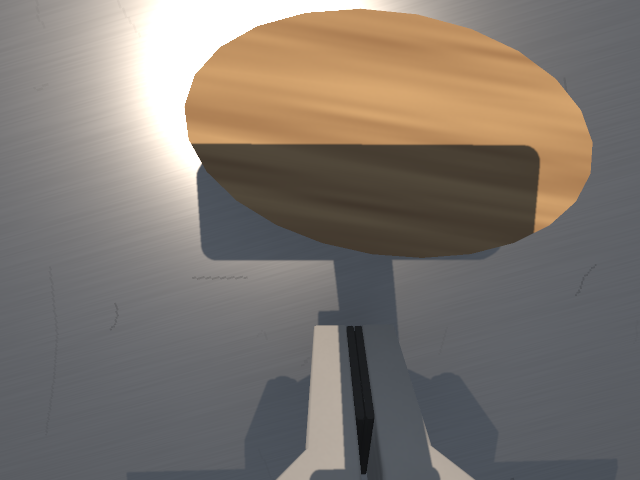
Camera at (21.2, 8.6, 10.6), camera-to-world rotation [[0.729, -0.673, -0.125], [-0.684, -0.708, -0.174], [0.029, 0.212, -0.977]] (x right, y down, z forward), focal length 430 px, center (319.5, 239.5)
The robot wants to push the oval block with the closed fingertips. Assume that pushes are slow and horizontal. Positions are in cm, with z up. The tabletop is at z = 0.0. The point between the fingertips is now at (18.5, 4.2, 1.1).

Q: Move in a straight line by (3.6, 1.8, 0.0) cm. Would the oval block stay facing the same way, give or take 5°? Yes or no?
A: No

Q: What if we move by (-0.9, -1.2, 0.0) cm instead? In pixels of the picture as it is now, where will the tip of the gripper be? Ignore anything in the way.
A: (357, 411)
